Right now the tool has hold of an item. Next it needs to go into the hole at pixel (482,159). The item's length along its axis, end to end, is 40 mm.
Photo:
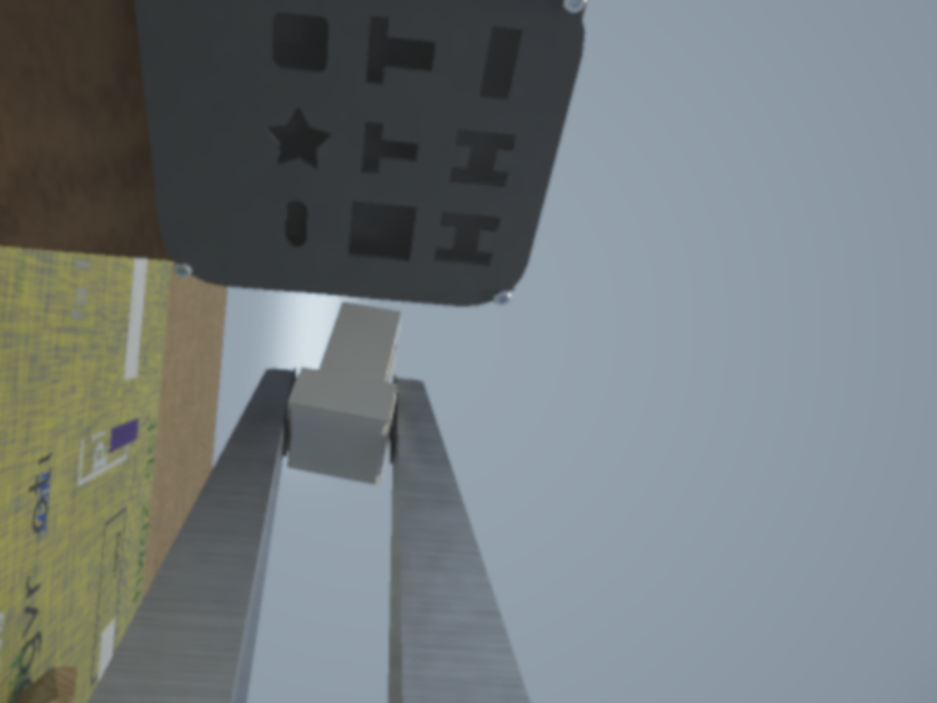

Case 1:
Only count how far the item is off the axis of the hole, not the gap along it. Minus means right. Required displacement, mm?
-31.4 mm
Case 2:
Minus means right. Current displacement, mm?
31.4 mm
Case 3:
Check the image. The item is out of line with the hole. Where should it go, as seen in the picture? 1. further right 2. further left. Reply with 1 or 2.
1
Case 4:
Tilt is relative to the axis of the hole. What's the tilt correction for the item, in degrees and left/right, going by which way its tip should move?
8.9° left
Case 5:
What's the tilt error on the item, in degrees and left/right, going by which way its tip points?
8.9° right
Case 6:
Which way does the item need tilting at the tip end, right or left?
Left
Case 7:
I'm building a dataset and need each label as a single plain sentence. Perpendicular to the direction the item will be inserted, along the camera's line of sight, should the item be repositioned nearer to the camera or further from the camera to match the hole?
It should be repositioned nearer to the camera.
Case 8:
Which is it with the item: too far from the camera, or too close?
Too far from the camera, 24.7 mm.
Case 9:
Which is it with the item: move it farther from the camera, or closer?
Move it closer to the camera, 24.7 mm.
